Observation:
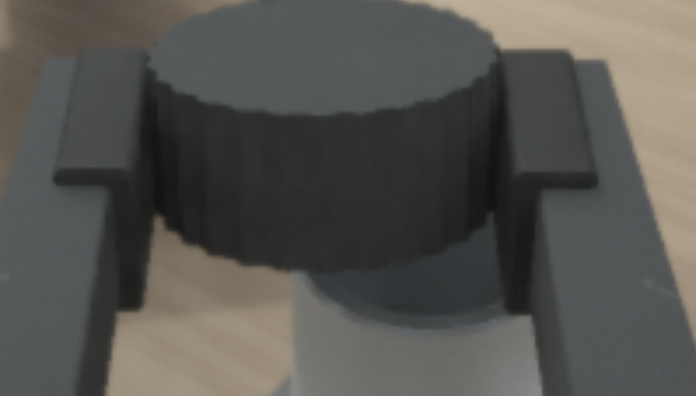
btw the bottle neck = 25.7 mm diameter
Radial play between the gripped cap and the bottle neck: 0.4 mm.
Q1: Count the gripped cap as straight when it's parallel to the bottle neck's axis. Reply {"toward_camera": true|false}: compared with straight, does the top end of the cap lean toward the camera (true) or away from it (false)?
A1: {"toward_camera": false}
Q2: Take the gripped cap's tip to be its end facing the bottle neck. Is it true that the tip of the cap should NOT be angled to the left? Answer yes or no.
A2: no
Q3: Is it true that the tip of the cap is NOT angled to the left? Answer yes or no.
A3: yes
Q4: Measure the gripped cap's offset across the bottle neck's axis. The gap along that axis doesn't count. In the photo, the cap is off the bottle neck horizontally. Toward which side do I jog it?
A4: The right side
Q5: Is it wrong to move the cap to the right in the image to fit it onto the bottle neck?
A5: No
